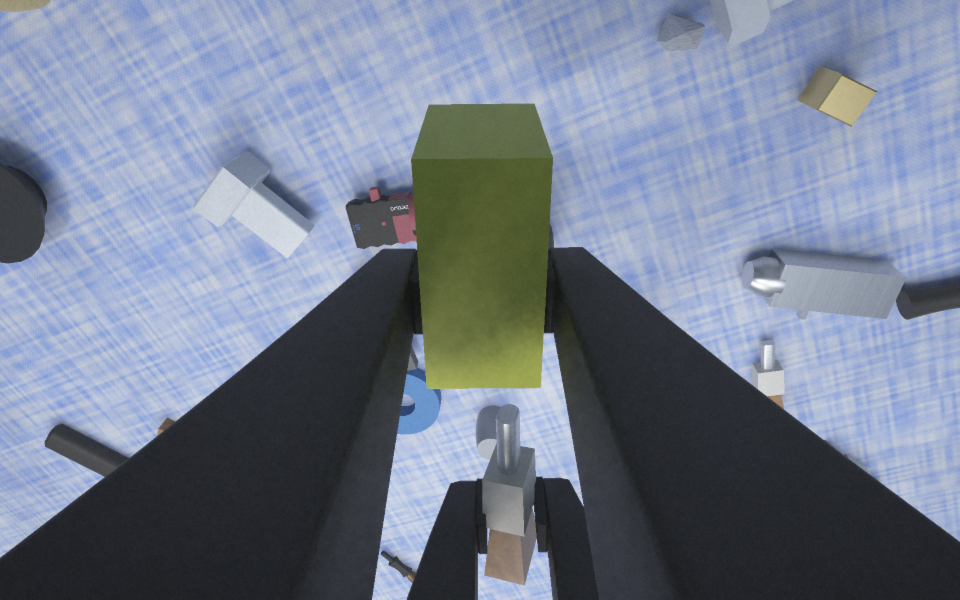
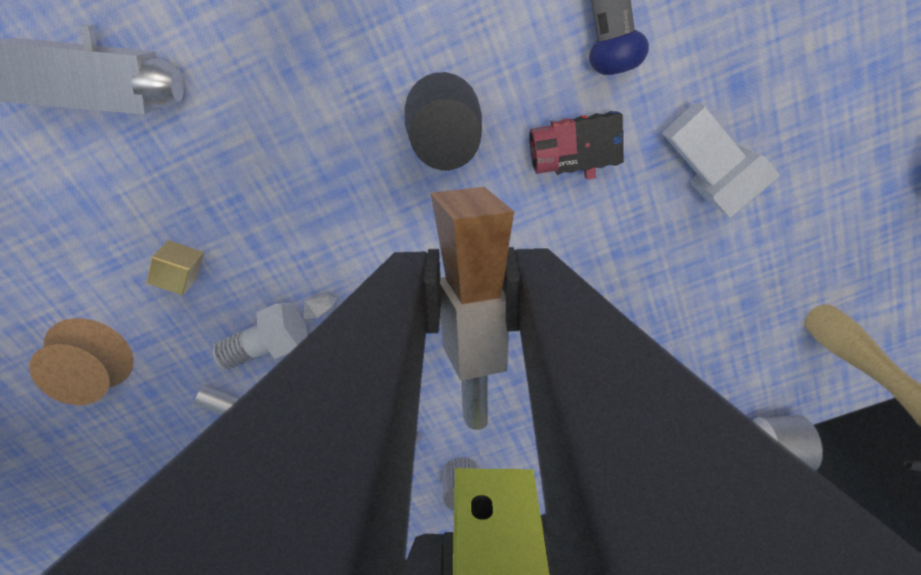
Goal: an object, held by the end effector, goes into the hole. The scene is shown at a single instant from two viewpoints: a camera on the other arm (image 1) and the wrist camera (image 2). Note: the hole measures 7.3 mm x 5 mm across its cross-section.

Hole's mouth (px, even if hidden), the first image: [500, 327]
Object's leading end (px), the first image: [507, 413]
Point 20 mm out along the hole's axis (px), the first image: [499, 404]
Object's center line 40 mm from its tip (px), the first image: [511, 533]
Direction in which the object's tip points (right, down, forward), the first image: [-0.05, -0.86, -0.50]
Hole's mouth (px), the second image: [481, 507]
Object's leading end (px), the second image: [475, 419]
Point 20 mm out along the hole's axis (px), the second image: [484, 438]
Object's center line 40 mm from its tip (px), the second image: [471, 243]
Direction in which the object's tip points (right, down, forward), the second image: [0.03, 0.90, 0.44]
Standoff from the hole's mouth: 2.38 cm
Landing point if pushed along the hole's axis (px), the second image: [473, 502]
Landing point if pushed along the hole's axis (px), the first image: [509, 323]
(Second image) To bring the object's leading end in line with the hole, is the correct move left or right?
Right
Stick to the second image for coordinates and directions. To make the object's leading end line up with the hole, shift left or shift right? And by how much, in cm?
Right, 0.19 cm
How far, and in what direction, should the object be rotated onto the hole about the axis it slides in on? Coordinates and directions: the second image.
16.9 degrees clockwise
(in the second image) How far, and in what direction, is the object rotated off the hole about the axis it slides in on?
16.9 degrees counterclockwise
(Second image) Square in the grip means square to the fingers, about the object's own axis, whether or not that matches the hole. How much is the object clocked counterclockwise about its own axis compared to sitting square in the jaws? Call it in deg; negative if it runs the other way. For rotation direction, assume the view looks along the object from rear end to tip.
+16.9
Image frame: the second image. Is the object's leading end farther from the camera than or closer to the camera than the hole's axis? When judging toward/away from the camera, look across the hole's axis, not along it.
Farther
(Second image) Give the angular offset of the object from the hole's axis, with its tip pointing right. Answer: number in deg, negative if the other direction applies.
+2.1
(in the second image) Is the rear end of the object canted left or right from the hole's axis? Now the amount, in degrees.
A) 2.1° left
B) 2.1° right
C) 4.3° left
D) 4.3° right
A
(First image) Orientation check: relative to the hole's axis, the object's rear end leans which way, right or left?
Right
